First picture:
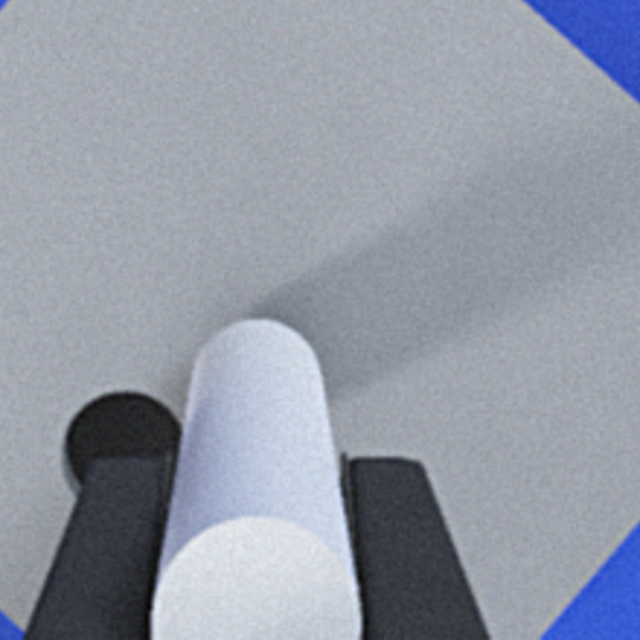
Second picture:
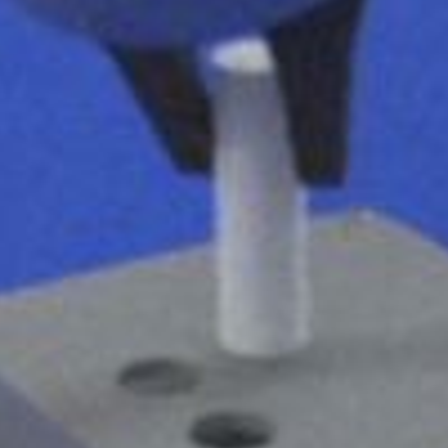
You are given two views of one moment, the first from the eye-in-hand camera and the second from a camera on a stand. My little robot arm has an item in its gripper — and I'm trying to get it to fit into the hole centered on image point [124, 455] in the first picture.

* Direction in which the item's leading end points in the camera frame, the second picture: [0.03, 0.97, 0.24]
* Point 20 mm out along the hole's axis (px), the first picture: [102, 533]
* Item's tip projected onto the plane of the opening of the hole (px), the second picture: [264, 364]
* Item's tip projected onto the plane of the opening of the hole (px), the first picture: [256, 371]
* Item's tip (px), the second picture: [263, 337]
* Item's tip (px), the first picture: [256, 385]
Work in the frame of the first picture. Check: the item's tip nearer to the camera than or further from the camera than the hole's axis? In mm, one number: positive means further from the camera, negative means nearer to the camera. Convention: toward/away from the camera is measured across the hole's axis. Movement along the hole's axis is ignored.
-12
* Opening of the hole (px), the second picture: [159, 377]
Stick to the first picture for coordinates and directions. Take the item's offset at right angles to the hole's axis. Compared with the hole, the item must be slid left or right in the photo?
Left
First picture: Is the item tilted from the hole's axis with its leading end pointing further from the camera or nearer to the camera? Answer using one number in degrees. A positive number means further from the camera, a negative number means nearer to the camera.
0
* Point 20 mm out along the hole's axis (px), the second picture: [155, 267]
